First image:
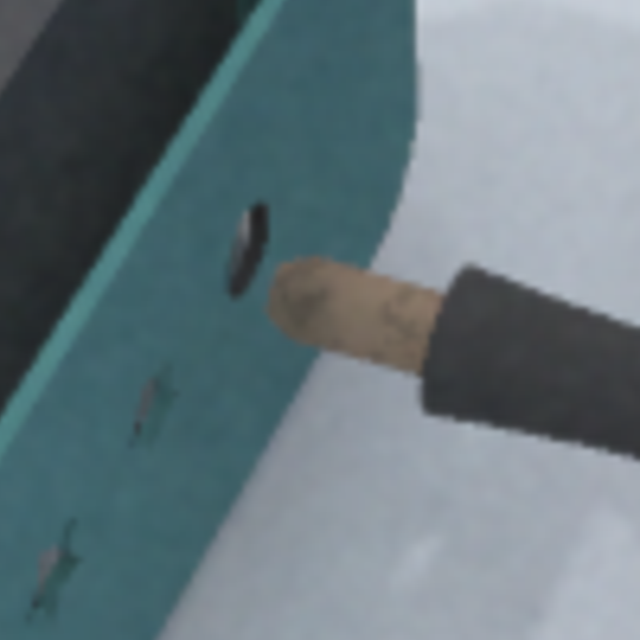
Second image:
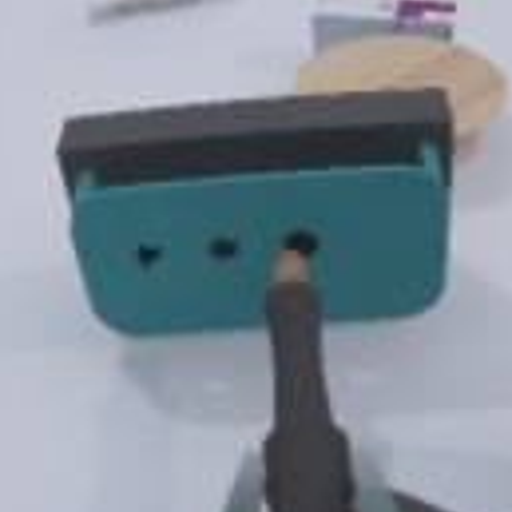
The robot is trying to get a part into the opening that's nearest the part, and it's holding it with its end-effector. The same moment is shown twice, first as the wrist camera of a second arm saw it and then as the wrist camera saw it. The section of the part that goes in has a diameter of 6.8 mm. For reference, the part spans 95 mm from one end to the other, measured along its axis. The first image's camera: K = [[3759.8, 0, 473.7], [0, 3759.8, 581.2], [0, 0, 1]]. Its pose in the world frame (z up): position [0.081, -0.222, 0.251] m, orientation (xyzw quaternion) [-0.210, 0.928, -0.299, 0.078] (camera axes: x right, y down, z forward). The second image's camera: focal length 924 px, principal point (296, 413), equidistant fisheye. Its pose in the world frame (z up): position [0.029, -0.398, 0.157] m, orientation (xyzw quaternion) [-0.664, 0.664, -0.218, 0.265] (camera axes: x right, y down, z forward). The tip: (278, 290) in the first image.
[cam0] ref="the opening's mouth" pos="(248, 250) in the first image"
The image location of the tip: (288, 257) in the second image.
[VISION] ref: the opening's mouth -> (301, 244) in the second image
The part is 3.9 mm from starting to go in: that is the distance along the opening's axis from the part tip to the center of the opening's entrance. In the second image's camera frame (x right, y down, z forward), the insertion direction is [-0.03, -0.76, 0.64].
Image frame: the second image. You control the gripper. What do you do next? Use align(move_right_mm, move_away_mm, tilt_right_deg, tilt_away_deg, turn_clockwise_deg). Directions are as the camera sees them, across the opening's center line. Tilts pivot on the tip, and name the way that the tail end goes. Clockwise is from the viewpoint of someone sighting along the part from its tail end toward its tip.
align(2.9, -0.2, -2, 0, 0)
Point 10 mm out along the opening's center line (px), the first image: (364, 286)
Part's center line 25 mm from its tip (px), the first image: (580, 377)
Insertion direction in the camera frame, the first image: [-0.92, -0.30, 0.24]
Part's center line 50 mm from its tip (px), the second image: (304, 438)
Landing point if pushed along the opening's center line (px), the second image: (288, 246)
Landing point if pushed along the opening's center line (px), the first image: (232, 276)
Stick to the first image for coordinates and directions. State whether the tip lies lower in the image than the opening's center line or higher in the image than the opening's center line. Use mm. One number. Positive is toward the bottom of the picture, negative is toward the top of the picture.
+2.3
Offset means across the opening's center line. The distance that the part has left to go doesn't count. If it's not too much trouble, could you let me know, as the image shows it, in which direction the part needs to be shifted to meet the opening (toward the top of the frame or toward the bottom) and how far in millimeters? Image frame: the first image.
Toward the top of the frame, 2.3 mm
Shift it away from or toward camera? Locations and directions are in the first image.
Away
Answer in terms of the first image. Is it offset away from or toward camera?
Toward
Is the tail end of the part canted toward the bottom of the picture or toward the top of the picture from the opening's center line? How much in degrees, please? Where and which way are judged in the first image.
Up, 1°
